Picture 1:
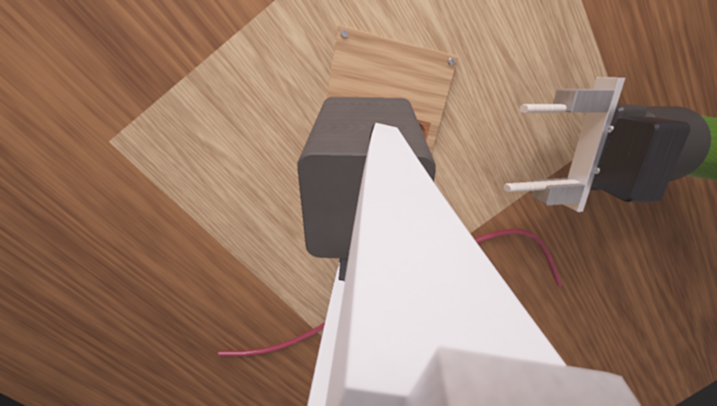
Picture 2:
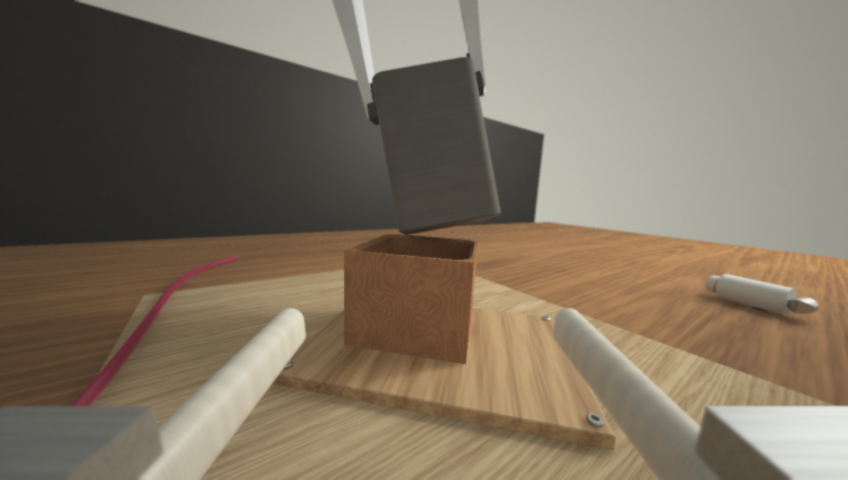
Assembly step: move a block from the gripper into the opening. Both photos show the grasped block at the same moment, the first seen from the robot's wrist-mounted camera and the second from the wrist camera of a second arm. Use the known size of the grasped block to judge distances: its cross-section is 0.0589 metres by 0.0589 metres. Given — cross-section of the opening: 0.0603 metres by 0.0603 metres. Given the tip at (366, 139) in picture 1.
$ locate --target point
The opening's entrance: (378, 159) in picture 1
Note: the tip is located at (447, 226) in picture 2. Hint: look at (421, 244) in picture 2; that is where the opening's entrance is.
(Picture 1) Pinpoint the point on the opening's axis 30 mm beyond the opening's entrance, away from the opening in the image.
(387, 168)
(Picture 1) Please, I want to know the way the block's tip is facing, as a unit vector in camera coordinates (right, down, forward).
[0.03, -0.54, 0.84]
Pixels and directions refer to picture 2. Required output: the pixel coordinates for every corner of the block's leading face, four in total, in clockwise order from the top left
(399, 232), (501, 214), (482, 221), (407, 235)
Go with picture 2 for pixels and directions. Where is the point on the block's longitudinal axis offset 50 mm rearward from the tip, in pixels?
(433, 150)
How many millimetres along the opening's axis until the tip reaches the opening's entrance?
10.8 mm
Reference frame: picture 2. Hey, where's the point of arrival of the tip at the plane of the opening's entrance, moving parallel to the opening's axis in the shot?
(446, 242)
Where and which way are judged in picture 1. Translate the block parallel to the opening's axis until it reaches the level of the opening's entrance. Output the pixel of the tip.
(363, 137)
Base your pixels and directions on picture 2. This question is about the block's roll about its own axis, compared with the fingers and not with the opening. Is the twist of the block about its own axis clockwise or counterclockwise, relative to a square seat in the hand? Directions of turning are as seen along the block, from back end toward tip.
counterclockwise
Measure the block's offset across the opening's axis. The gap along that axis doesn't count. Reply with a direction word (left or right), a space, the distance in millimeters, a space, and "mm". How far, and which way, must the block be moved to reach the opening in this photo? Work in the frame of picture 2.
left 15.9 mm
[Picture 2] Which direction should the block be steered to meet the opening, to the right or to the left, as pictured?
It should be steered to the left.
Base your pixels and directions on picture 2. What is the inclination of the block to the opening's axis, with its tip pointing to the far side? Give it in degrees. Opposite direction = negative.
-10
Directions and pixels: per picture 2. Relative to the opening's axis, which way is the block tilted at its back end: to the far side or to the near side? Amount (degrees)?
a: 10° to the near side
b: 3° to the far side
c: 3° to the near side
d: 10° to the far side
d
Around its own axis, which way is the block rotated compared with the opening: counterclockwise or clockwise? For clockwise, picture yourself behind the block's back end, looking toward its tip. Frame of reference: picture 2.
counterclockwise
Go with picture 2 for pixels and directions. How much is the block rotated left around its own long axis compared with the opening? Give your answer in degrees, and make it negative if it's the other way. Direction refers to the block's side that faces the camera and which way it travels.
-12
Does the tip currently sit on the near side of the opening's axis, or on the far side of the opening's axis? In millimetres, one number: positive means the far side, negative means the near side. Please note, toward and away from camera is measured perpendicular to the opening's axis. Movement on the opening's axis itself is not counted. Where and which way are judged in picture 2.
11.6
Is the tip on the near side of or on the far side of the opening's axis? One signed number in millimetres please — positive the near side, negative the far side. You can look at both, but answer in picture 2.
-11.6
